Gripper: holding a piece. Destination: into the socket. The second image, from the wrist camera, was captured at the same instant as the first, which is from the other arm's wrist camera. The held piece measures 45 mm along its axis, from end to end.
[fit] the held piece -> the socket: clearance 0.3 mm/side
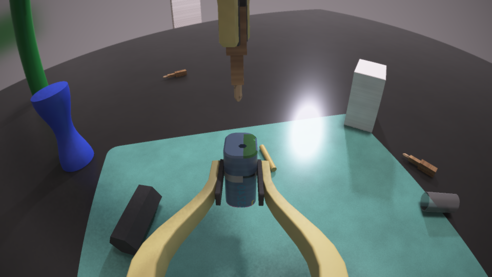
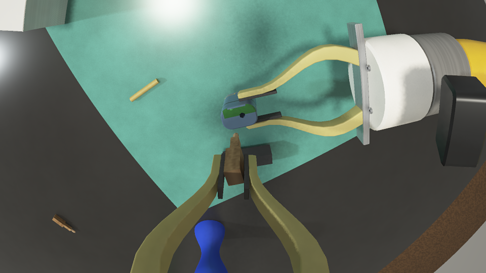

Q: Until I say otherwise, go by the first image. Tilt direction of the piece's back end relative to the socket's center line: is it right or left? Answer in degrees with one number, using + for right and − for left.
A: -1
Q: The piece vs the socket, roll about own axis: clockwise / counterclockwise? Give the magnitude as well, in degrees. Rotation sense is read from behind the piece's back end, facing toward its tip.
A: Hard to tell from this view: somewhere between 37 deg clockwise and 8 deg counterclockwise. A closer look or another angle would help.
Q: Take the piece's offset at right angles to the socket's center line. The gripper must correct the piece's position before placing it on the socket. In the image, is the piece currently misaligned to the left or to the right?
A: To the left
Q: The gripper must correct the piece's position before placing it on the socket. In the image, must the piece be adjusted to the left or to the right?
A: To the right
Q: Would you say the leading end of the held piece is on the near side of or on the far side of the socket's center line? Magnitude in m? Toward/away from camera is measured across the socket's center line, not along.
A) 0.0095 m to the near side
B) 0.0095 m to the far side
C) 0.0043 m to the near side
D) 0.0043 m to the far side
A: D
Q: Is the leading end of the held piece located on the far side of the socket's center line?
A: Yes
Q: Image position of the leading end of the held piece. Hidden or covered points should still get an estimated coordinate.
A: x=238, y=100
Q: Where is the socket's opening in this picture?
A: x=242, y=146
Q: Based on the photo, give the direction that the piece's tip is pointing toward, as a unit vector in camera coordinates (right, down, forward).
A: [0.02, 0.87, 0.49]
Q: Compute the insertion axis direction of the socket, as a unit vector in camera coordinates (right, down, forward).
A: [-0.01, 0.88, 0.47]
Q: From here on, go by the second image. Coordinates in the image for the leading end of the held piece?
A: x=236, y=133
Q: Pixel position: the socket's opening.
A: x=242, y=115
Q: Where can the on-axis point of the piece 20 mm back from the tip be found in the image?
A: x=235, y=150
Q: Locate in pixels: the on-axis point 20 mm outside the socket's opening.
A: x=241, y=127
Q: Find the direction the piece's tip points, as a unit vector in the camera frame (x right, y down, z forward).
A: [0.00, -0.49, 0.87]
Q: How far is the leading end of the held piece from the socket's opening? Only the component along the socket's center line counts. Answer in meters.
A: 0.0227 m
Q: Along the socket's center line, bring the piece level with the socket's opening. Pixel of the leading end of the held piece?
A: x=237, y=119
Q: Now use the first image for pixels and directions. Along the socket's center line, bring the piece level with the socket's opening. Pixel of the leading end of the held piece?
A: x=238, y=141
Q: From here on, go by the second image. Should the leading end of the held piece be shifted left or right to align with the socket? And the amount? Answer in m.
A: 0.0034 m right
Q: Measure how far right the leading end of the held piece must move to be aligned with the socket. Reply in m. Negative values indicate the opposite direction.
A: 0.0034
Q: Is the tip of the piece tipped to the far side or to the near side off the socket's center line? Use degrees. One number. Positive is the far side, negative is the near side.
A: -1
